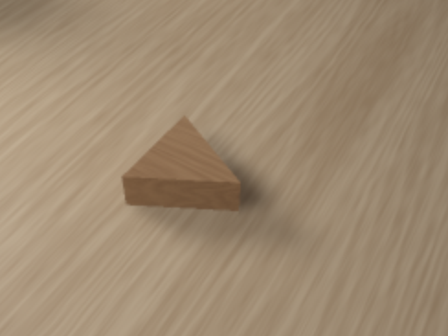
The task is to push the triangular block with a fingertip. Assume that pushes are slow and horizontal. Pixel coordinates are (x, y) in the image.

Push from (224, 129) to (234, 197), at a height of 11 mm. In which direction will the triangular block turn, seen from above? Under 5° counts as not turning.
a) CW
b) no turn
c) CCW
a
